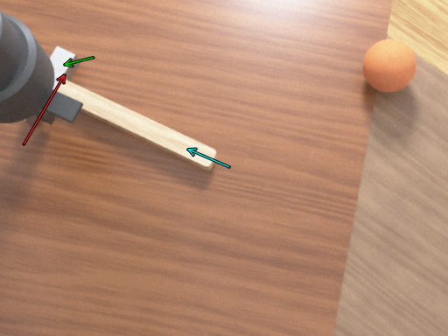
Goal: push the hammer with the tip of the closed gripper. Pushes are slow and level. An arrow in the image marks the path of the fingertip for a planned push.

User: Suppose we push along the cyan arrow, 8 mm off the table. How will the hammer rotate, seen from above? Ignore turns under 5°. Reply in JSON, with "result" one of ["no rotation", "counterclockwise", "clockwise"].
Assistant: {"result": "no rotation"}
